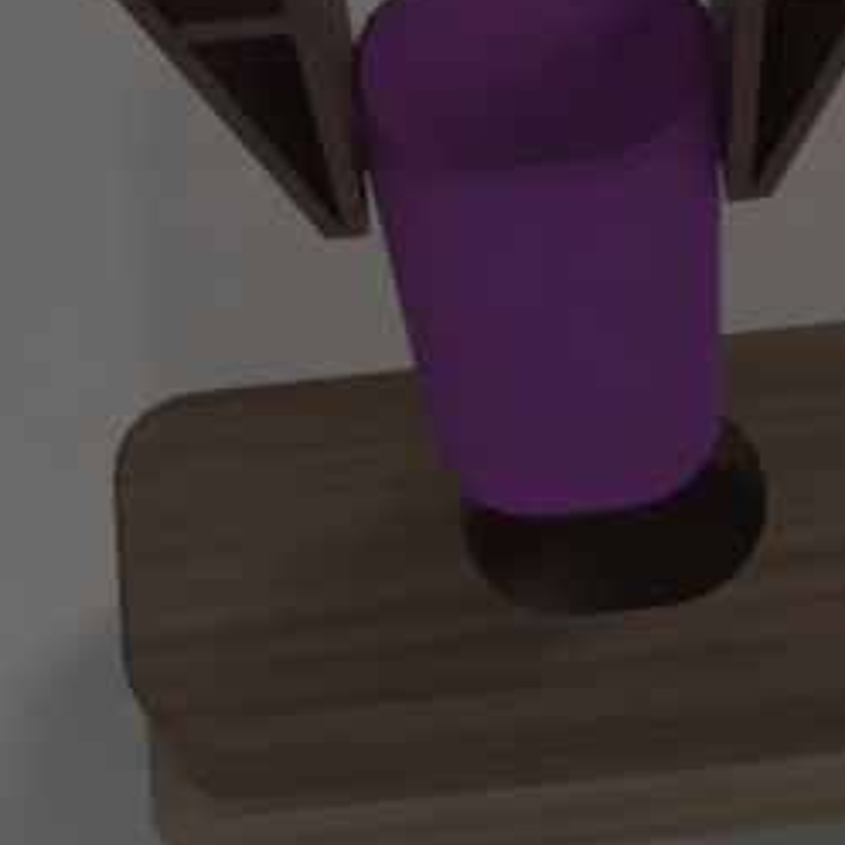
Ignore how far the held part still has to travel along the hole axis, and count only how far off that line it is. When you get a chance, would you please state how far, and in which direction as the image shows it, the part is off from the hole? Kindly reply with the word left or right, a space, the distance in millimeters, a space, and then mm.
left 3.0 mm

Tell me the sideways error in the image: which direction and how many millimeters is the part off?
Left, 3.0 mm

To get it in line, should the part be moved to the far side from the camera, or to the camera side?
To the camera side, 3.2 mm.

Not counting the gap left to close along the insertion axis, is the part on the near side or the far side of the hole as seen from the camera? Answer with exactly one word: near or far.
far
